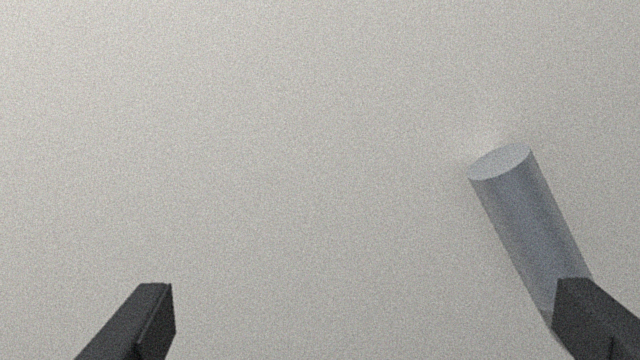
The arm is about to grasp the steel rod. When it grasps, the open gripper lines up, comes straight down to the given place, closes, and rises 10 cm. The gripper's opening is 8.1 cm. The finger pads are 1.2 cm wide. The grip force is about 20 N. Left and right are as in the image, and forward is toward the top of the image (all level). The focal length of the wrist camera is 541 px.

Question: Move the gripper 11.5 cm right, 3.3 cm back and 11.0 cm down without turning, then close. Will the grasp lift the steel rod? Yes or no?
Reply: No
